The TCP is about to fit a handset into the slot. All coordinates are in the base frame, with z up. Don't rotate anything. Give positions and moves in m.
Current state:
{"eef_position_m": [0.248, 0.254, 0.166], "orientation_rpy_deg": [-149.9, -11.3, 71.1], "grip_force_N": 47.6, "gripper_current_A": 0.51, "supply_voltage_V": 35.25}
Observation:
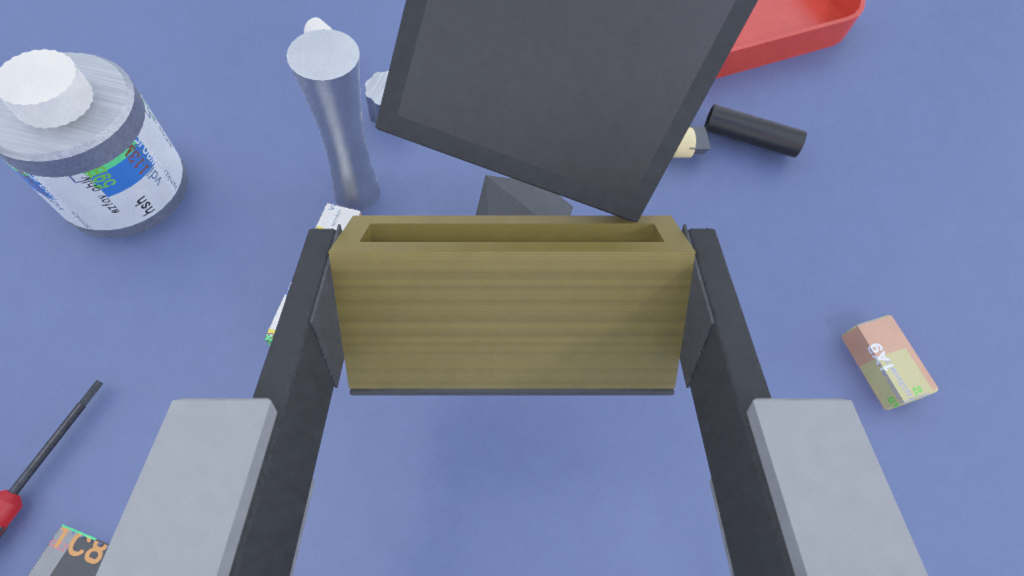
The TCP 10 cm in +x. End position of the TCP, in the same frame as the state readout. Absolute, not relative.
[0.348, 0.254, 0.166]
